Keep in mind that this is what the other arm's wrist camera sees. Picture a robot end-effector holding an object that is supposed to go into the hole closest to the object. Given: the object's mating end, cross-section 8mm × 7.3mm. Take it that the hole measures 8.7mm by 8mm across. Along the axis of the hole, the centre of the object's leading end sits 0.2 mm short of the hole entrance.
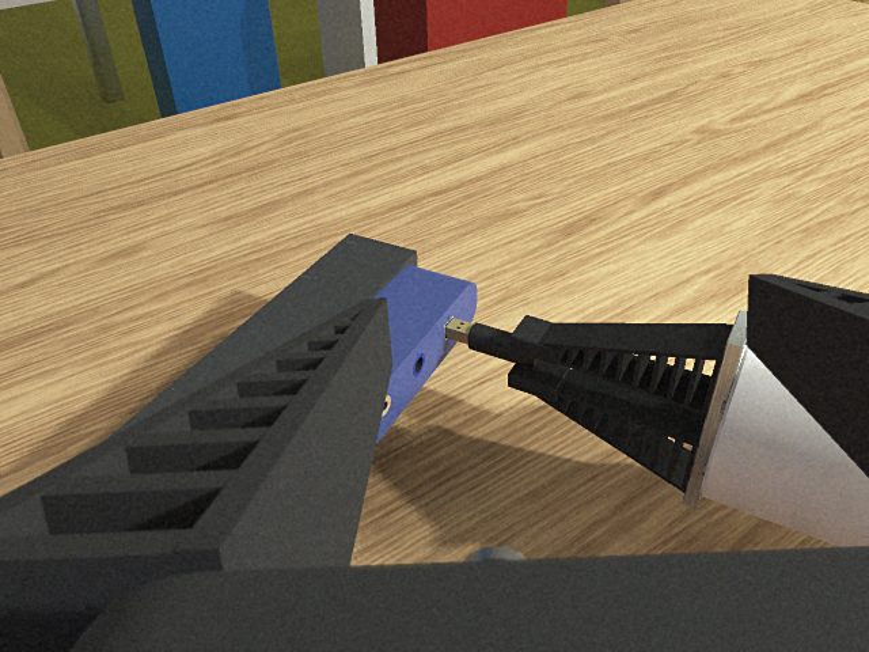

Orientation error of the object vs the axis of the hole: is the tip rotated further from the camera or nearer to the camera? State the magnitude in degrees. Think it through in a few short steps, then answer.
If it were straight, the object would be seen about 69° from end-on
It's seen about 69° from end-on
Its back end leans 69 - 69 = 0°
Answer: 0°

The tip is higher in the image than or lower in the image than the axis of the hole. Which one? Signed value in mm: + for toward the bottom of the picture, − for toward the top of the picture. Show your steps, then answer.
Tip at (449, 328), hole at (448, 328)
Gap along the axis ≈ 0.2 mm
Pushed straight in, it lands at (448, 328)
Its miss has a component of 0.3 px toward the top of the picture
Scale that way ≈ 2.15 px/mm
Offset = 0.3 / 2.15 = 0.1 mm
Answer: -0.1

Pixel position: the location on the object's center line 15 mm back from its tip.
(478, 337)

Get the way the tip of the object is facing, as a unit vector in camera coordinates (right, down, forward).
[-0.88, -0.27, 0.39]

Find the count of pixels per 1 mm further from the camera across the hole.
0.8
